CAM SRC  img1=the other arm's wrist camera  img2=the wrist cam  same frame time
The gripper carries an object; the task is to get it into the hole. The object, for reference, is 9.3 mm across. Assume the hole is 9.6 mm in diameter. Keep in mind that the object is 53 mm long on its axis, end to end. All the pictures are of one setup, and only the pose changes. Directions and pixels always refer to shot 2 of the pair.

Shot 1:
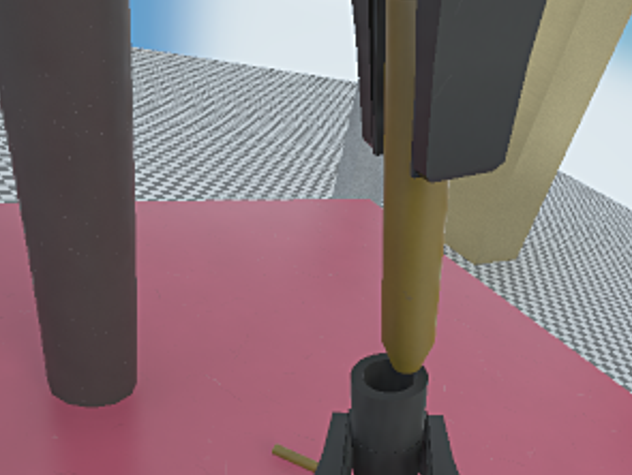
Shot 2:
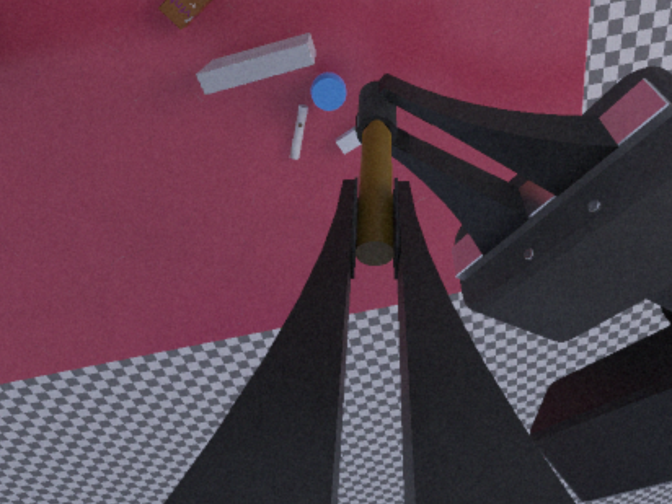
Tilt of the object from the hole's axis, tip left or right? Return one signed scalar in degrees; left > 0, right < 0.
0
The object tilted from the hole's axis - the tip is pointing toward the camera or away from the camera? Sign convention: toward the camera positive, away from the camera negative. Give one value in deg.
0
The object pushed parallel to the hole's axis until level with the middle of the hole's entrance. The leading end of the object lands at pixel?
(376, 124)

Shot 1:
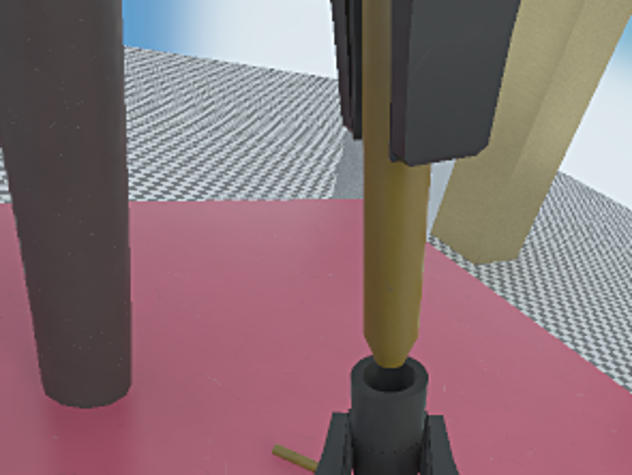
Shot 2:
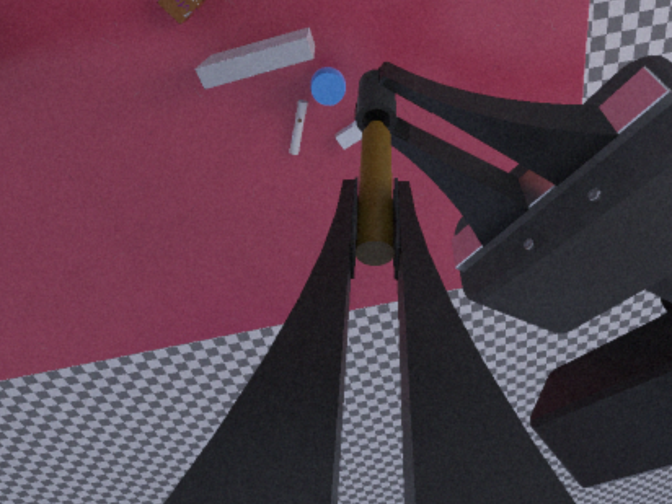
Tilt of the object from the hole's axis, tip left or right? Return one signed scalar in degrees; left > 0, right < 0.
0
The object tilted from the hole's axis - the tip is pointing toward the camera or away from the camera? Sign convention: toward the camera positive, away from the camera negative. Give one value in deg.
0
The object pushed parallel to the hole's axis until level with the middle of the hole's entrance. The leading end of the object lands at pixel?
(376, 120)

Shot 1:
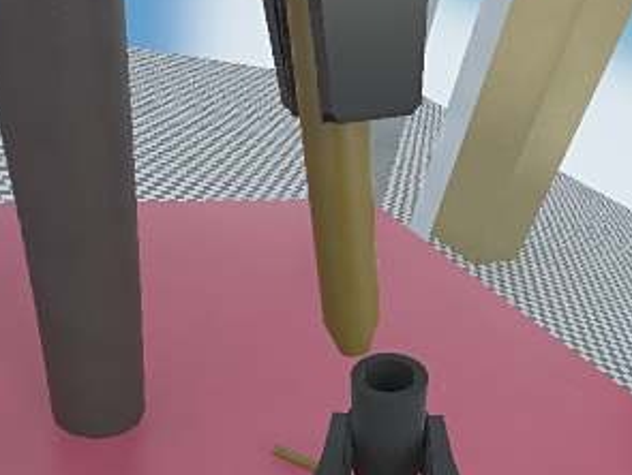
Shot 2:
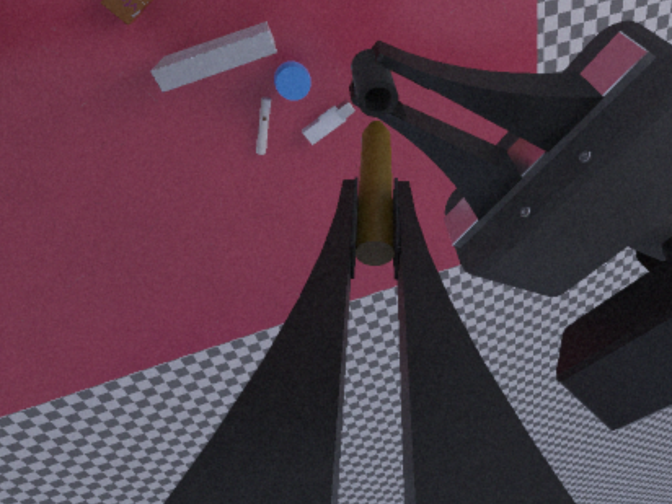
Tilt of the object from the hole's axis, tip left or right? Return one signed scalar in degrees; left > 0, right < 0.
-8
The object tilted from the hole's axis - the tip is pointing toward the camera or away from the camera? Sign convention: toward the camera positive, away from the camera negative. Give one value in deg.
-2
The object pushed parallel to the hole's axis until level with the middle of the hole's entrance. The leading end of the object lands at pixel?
(373, 115)

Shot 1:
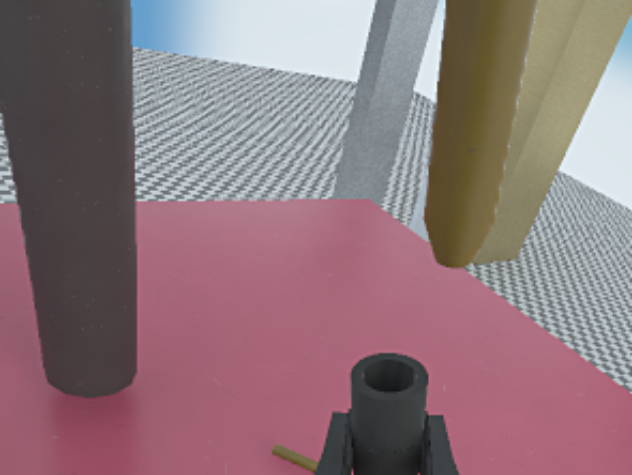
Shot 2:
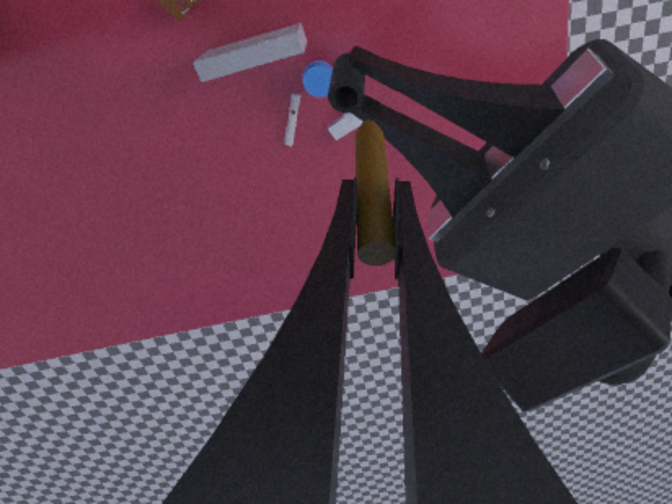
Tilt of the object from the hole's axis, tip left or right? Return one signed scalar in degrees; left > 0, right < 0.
3
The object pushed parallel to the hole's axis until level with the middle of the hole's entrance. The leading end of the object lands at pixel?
(369, 88)

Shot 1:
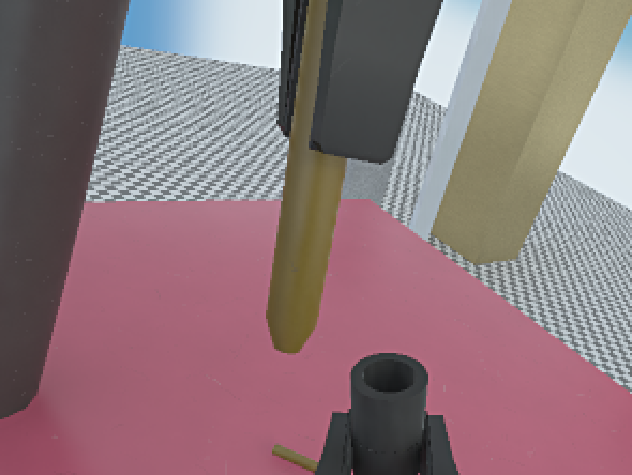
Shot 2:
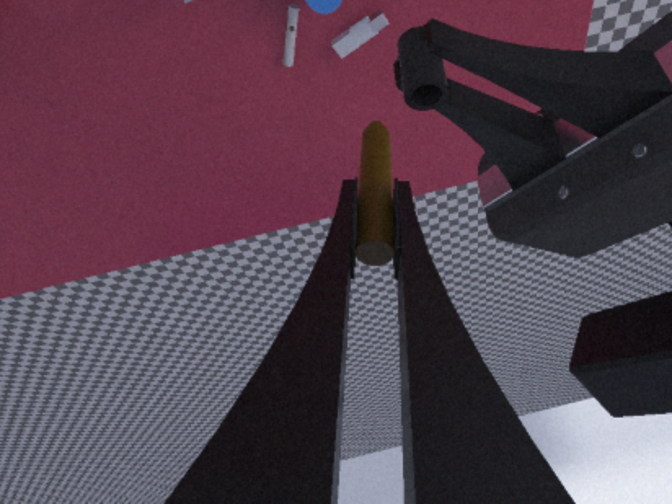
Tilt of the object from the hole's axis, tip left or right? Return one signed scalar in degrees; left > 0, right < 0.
-2
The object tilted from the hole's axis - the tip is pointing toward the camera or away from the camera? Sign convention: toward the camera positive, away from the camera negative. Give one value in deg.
-17
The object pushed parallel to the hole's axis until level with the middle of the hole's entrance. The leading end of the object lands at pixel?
(376, 124)
